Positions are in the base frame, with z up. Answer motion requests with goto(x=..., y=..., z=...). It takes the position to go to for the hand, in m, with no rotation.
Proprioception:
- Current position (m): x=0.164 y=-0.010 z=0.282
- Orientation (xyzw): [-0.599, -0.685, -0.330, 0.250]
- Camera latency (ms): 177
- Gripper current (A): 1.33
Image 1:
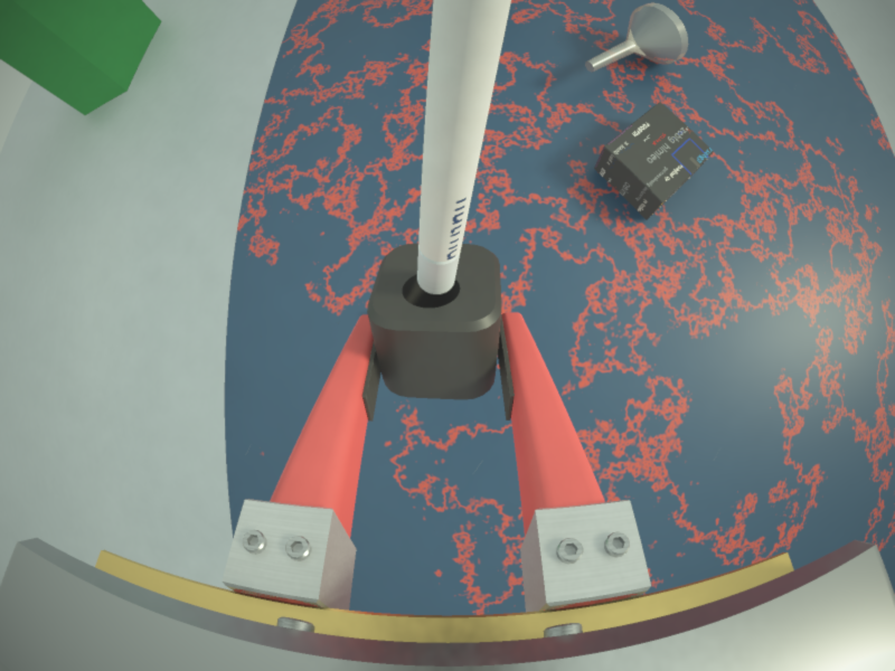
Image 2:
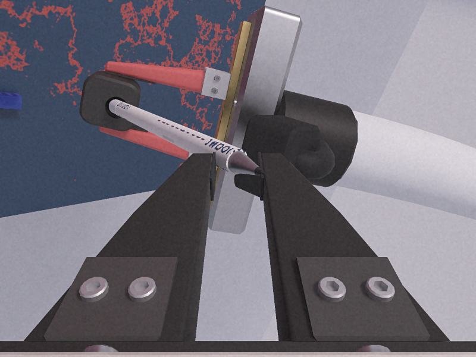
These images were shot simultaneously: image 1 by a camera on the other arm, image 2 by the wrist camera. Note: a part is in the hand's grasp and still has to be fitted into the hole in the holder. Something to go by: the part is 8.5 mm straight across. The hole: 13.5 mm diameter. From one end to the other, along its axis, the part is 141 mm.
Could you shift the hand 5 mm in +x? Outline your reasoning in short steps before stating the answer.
Now at x=0.164 y=-0.010 z=0.282
Move by x=0.005 y=0.000 z=0.000
x: 0.164 + 0.005 = 0.169
y: -0.010 + 0.000 = -0.010
z: 0.282 + 0.000 = 0.282
=> goto(x=0.169, y=-0.010, z=0.282)
